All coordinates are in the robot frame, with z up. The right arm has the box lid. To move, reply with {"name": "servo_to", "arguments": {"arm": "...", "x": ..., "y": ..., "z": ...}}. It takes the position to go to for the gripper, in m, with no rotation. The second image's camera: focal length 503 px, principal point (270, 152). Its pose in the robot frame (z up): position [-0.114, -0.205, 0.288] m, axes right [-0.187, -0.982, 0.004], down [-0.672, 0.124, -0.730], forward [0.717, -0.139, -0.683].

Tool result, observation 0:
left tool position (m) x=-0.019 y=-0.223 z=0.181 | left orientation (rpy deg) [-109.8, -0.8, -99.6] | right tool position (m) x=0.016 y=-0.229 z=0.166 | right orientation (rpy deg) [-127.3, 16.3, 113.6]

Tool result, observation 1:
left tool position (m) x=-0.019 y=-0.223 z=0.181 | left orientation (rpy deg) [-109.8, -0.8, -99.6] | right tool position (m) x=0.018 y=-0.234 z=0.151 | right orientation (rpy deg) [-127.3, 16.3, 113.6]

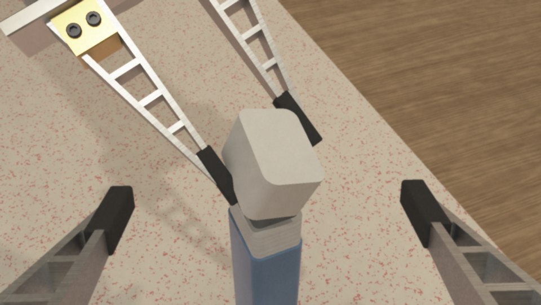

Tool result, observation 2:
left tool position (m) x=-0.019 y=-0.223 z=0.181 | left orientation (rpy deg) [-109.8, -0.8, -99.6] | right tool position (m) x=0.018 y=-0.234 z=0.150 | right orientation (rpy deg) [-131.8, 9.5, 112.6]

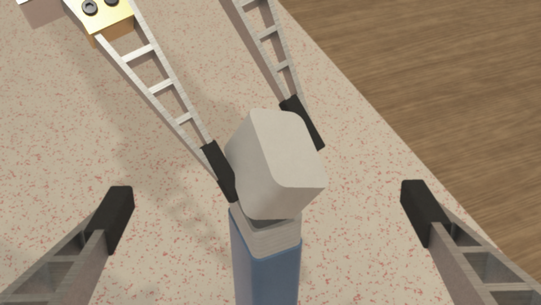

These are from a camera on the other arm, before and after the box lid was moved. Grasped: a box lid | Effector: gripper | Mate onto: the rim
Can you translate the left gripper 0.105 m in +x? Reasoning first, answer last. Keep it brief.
Now at x=-0.019 y=-0.223 z=0.181
Move by x=0.105 y=0.000 z=0.000
x: -0.019 + 0.105 = 0.086
y: -0.223 + 0.000 = -0.223
z: 0.181 + 0.000 = 0.181
=> {"name": "servo_to", "arguments": {"arm": "left", "x": 0.086, "y": -0.223, "z": 0.181}}
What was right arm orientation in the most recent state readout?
[-131.8, 9.5, 112.6]
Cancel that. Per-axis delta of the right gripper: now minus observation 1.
x=0.000 y=0.000 z=-0.001
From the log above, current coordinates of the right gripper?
x=0.018 y=-0.234 z=0.150
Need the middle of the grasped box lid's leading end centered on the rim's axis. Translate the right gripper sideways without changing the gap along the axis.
{"name": "servo_to", "arguments": {"arm": "right", "x": 0.020, "y": -0.236, "z": 0.150}}
